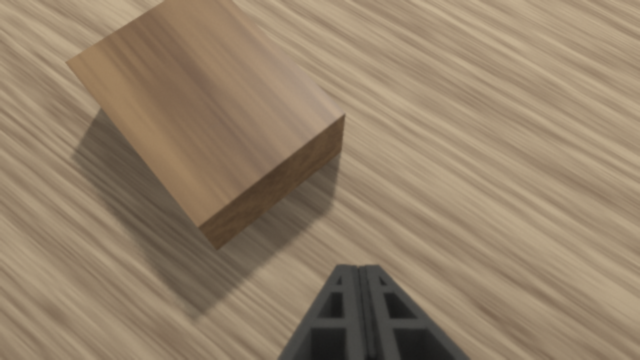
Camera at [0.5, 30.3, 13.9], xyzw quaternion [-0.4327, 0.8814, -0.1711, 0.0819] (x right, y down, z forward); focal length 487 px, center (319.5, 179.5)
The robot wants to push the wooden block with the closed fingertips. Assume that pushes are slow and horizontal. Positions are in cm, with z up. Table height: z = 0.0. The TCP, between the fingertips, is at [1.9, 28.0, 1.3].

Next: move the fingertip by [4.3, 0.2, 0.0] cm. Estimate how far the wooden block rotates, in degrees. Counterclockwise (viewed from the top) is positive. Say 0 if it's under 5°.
0
